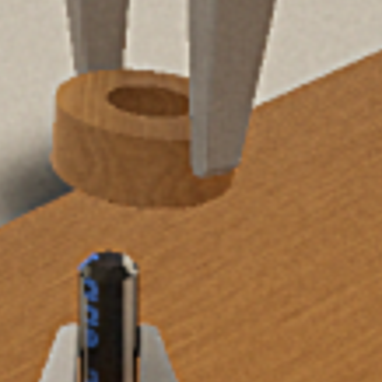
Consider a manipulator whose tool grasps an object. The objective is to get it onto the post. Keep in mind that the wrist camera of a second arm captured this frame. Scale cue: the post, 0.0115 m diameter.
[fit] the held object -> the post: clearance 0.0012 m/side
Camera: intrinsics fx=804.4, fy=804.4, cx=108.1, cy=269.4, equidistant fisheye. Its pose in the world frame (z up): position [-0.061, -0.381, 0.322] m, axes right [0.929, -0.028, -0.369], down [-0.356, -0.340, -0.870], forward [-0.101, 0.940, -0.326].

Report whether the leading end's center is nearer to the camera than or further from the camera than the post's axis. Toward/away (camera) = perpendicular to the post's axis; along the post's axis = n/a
nearer
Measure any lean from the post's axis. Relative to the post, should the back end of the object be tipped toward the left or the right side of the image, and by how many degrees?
Toward the left side, 5 degrees
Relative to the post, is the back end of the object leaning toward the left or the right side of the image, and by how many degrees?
Toward the right side, 5 degrees
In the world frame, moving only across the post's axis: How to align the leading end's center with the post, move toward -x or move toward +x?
-x
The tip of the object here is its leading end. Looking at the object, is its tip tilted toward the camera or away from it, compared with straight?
away
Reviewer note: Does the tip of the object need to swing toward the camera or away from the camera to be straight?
The tip needs to swing 9° toward the camera.
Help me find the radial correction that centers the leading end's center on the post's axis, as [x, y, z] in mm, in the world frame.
[-4.5, 12.0, 2.8]
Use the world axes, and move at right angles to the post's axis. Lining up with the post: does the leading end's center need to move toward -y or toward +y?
+y
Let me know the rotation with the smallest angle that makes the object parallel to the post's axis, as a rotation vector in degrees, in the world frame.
[-8, -5, 3]
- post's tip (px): (108, 259)
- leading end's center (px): (142, 165)
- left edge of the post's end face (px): (88, 258)
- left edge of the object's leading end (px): (51, 157)
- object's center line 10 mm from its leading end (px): (149, 108)
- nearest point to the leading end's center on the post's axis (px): (108, 145)
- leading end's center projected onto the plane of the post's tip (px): (140, 286)
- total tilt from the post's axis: 10 degrees
